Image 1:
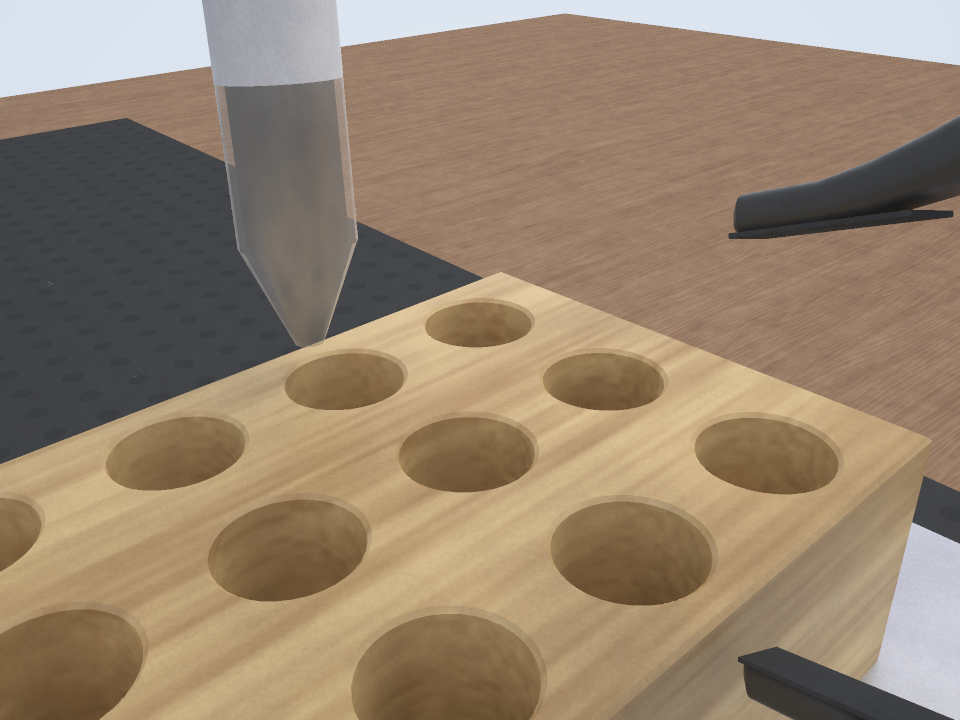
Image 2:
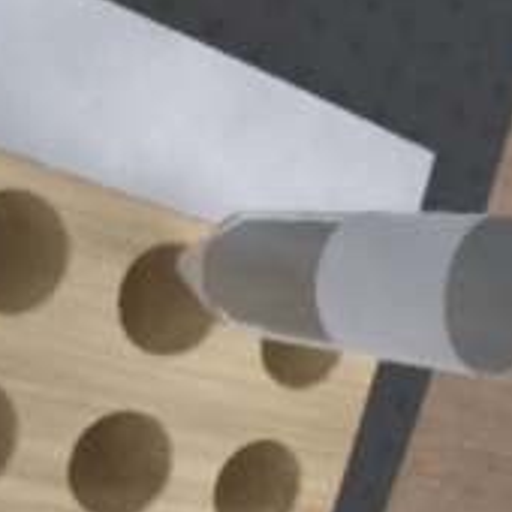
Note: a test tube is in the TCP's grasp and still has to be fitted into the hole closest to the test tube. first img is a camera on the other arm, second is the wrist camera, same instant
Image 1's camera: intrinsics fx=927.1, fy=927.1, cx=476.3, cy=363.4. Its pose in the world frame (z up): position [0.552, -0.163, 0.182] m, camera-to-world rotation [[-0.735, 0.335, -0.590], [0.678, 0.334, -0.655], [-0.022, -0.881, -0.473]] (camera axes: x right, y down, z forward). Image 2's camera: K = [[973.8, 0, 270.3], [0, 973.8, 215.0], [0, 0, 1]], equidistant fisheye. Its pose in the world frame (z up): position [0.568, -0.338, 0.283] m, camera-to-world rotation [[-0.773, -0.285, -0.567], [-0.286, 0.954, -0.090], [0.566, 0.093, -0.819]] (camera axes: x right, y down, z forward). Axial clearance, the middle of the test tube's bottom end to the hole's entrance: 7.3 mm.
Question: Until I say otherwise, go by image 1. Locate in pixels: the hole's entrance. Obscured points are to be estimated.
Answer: (344, 377)
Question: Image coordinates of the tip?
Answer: (309, 342)
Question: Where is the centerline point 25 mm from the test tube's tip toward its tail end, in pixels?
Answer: (298, 242)
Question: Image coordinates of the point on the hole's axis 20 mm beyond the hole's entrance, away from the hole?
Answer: (336, 302)
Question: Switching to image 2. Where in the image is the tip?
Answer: (188, 264)
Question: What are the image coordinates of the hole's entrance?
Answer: (171, 299)
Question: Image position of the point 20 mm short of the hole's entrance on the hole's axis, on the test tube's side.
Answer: (212, 314)
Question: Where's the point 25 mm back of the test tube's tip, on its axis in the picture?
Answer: (251, 271)
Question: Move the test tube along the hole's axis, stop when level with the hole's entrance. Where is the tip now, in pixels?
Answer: (173, 260)
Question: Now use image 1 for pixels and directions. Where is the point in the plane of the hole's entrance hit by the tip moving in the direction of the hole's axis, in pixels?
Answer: (313, 368)
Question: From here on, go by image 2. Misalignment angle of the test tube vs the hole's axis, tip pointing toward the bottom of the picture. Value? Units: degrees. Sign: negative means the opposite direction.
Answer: 5
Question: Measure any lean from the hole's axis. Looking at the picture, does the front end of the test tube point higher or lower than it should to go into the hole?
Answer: lower
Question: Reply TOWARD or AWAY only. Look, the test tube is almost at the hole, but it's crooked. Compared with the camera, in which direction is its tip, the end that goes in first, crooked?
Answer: TOWARD
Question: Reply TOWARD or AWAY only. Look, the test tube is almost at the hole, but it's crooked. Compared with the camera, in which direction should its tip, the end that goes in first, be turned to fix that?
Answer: AWAY
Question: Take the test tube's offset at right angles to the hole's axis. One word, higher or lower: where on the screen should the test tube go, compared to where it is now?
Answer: lower
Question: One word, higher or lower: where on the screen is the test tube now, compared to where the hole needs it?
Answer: higher
